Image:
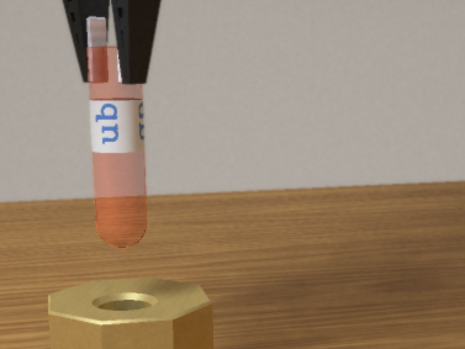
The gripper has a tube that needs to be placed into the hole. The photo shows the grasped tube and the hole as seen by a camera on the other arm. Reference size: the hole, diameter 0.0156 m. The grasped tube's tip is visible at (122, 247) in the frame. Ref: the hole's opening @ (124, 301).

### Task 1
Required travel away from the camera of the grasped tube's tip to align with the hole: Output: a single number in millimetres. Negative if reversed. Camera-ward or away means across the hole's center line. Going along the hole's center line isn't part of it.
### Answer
0
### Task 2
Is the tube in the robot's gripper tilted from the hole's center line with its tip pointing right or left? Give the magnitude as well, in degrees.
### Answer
0°
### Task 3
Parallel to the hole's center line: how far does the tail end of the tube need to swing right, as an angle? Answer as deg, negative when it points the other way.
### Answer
0
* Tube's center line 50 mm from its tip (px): (114, 65)
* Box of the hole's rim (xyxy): [97, 294, 151, 309]
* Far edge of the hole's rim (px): (124, 294)
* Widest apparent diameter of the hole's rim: 54 px
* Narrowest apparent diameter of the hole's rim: 14 px
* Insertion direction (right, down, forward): [0.01, 0.96, 0.26]
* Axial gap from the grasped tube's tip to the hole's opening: 16 mm
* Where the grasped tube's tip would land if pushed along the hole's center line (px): (124, 301)
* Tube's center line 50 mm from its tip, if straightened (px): (114, 65)
